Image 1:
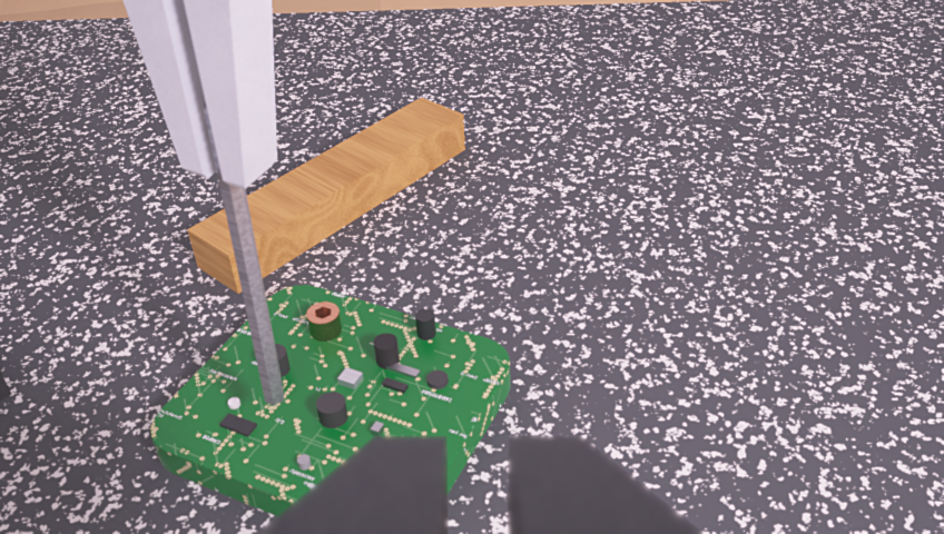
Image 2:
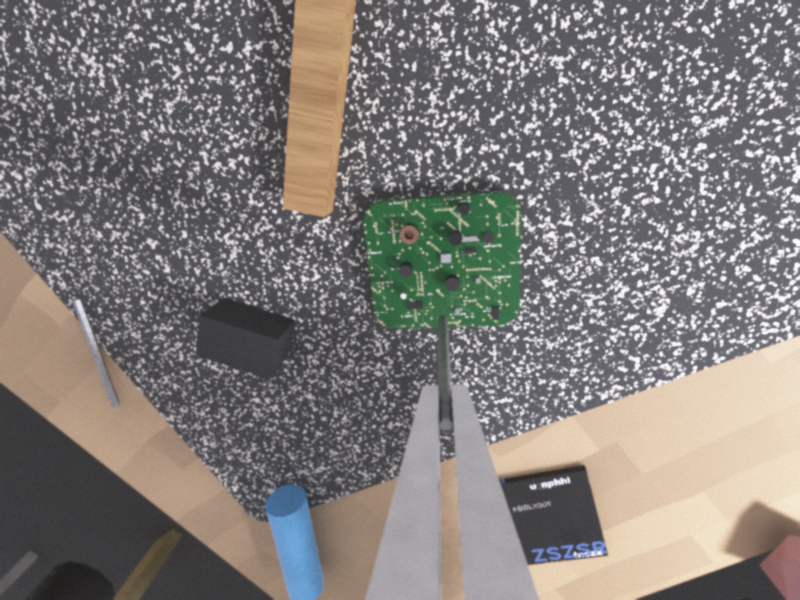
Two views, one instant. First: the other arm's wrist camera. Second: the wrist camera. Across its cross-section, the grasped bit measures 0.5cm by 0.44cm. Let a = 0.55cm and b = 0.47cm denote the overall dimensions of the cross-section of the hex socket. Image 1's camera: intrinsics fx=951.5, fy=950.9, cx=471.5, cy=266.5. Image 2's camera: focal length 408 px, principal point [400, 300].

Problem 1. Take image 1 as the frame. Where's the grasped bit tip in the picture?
[274, 398]
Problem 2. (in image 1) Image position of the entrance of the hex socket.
[322, 312]
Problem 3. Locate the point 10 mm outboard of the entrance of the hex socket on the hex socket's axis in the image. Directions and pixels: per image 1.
[317, 286]
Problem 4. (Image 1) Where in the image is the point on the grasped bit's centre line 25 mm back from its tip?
[260, 324]
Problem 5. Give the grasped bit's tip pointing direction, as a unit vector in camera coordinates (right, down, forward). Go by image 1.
[0.00, 0.77, 0.64]
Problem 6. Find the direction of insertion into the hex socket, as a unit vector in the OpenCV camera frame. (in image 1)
[0.04, 0.78, 0.63]
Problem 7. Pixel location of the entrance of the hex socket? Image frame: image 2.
[409, 234]
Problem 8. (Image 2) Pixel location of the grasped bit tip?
[442, 318]
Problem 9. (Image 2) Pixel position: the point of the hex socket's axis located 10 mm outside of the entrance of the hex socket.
[407, 239]
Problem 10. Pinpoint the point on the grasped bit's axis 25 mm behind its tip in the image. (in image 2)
[443, 341]
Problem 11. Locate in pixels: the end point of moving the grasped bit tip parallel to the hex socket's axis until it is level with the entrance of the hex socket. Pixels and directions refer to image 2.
[443, 310]
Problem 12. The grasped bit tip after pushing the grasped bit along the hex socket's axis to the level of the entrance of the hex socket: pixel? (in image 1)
[282, 429]
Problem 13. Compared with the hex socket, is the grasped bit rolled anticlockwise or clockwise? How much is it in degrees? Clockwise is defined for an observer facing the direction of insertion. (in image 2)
0°
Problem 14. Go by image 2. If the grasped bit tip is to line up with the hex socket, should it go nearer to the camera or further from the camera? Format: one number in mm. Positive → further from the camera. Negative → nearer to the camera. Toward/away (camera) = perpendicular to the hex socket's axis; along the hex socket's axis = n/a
-37
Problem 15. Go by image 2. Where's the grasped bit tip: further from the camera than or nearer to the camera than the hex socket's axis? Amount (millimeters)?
37 mm further
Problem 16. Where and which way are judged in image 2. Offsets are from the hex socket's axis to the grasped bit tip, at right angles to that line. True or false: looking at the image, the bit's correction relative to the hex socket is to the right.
False
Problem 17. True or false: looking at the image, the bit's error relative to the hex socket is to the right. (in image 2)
True
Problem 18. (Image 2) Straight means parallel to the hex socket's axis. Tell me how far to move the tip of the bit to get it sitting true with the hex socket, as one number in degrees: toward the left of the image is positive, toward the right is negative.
-2°
